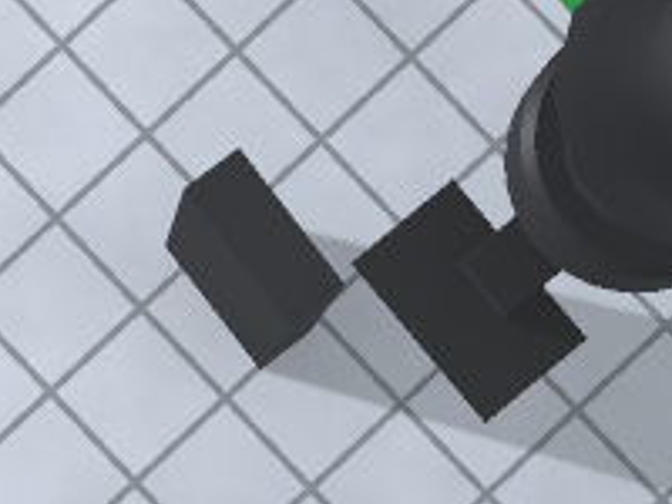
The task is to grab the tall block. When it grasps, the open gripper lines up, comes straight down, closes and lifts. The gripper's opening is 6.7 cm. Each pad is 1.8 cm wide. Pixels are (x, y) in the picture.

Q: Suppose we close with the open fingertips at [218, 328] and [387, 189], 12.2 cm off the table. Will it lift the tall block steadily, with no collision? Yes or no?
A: No
